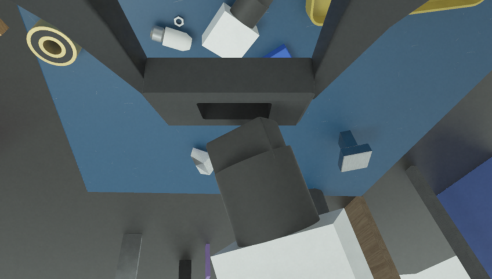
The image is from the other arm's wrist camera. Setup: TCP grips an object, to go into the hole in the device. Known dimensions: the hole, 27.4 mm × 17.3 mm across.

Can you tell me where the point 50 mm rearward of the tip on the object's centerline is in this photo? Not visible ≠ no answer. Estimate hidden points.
(288, 262)

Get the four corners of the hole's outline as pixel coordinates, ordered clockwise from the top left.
(195, 102), (272, 102), (268, 119), (203, 119)

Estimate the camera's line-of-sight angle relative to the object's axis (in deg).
77°

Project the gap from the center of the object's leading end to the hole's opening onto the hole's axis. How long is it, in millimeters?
7 mm

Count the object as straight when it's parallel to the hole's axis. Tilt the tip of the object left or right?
Right

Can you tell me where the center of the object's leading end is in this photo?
(240, 131)

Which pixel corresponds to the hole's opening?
(234, 111)

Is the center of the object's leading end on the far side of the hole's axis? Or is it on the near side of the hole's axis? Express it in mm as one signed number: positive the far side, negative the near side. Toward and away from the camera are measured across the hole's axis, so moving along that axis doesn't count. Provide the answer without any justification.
2

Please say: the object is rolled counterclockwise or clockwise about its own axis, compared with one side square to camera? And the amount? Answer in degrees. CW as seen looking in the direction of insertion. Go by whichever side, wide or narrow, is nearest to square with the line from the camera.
counterclockwise, 26°

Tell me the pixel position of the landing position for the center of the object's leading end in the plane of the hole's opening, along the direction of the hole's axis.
(240, 113)

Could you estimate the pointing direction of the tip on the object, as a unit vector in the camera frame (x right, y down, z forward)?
[-0.34, -0.92, 0.20]

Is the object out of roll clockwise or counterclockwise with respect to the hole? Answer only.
counterclockwise

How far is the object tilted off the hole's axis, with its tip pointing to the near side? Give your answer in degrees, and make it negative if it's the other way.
3

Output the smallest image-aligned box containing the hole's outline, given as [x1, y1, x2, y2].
[195, 102, 272, 119]
